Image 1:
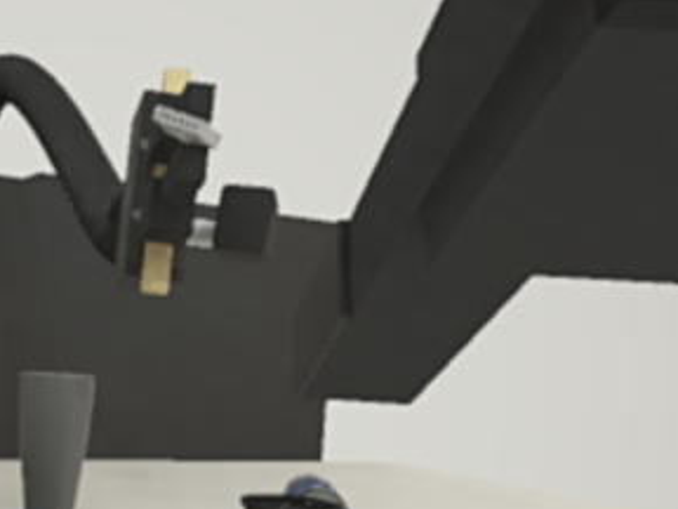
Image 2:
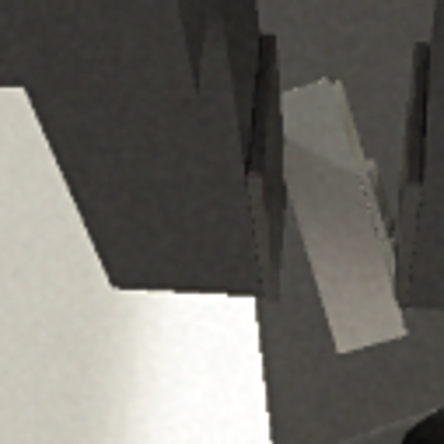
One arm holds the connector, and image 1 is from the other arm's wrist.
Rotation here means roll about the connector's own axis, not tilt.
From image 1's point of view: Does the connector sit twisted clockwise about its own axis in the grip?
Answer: Yes
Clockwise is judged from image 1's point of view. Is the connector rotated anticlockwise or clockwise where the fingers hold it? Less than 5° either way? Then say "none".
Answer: Clockwise
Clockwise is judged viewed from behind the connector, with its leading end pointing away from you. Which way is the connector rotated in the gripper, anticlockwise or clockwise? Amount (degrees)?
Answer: 20° anticlockwise
